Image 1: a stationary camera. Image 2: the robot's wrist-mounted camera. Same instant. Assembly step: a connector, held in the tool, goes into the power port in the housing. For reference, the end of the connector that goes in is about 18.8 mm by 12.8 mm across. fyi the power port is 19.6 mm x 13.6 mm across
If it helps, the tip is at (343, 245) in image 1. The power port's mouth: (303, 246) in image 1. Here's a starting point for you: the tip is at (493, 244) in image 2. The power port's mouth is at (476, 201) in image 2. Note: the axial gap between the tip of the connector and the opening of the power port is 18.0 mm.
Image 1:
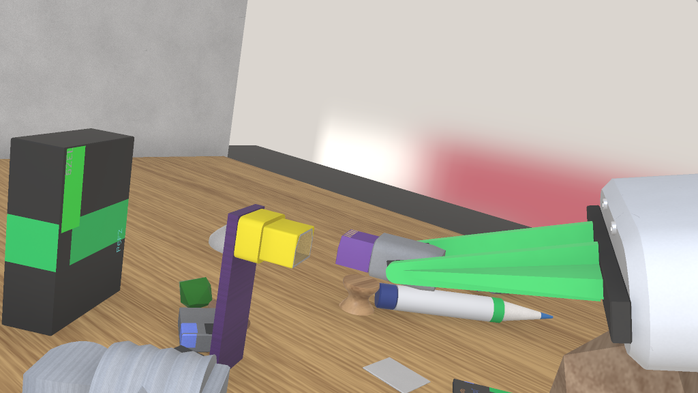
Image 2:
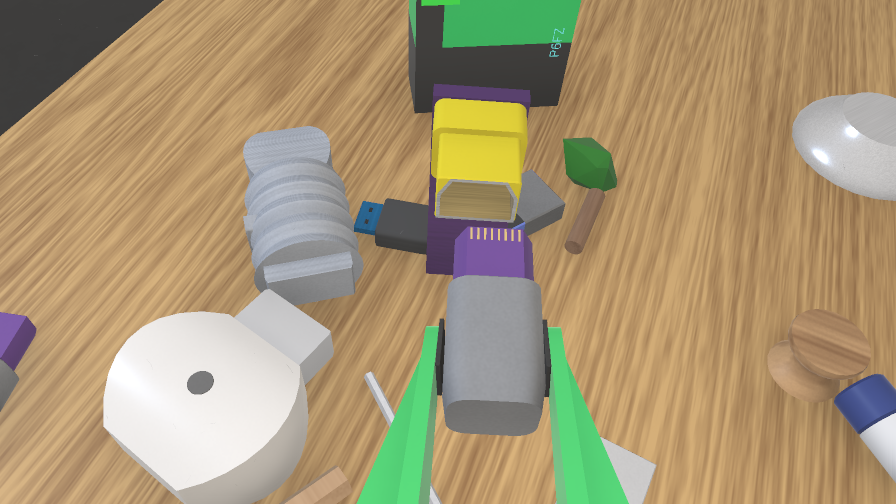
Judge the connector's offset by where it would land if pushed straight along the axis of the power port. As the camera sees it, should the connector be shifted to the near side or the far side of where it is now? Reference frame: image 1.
the near side
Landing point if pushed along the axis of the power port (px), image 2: (493, 190)
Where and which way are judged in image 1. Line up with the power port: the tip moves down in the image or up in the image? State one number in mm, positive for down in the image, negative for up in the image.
5.5
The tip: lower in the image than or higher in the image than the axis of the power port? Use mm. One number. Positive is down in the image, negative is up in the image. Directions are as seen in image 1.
-5.5
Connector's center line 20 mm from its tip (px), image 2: (493, 312)
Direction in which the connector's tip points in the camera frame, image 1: [-0.94, -0.22, 0.27]
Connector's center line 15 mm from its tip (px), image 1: (374, 253)
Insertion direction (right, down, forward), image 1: [-0.94, -0.22, 0.27]
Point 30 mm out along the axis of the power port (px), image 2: (474, 293)
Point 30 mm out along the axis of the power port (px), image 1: (364, 263)
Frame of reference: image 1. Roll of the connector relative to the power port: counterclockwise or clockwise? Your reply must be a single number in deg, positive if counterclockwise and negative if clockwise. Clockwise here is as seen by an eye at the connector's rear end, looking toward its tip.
1.2
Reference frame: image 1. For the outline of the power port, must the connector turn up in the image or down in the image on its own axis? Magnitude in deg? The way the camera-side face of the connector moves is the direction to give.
1.2 degrees up
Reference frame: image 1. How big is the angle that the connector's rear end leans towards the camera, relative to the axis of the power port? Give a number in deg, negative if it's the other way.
0.0
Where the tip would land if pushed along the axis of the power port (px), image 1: (308, 236)
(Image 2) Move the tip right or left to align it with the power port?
Left
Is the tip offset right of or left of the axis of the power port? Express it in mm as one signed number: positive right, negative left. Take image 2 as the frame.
4.3
